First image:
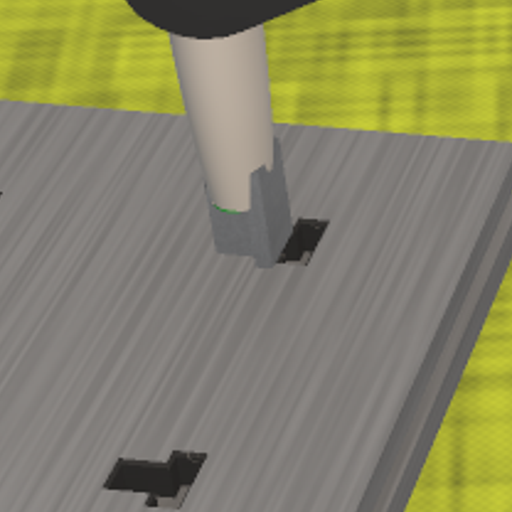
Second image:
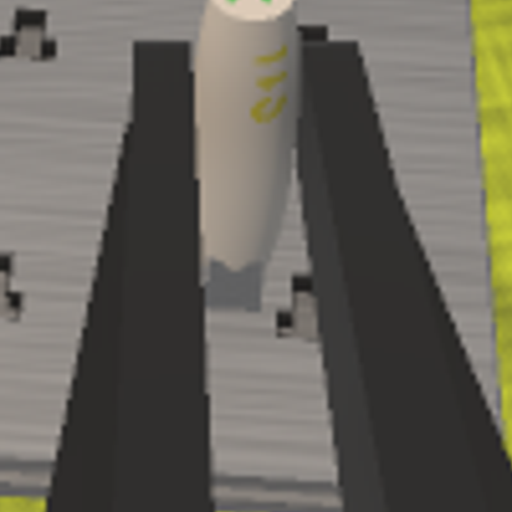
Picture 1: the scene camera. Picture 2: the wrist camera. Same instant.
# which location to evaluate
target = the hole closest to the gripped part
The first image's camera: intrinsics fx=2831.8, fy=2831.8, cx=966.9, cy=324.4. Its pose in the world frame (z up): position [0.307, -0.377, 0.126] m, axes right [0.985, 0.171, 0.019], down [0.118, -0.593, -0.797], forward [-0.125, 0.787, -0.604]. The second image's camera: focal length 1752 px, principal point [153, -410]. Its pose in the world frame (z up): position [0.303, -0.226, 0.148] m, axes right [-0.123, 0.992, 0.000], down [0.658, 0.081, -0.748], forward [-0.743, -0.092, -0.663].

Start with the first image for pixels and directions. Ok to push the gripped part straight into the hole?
Not yet. Shift the gripped part 0.002 m right and 0.006 m away from the camera. Then slide it straight in.

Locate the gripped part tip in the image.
[252, 248]

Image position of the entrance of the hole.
[280, 239]

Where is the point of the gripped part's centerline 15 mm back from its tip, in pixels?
[221, 62]

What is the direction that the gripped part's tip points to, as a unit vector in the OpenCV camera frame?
[-0.02, 0.80, 0.60]

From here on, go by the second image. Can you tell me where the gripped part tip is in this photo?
[233, 284]

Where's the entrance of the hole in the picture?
[311, 306]

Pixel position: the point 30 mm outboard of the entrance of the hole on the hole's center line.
[336, 105]

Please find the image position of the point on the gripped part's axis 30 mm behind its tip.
[246, 75]

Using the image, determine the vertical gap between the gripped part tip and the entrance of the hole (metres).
0.004 m

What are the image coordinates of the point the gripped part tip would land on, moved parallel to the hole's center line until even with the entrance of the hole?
[232, 307]

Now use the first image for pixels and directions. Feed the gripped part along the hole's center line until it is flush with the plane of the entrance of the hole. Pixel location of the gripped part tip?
[259, 293]

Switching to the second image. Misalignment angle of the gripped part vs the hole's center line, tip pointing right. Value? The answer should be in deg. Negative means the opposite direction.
0
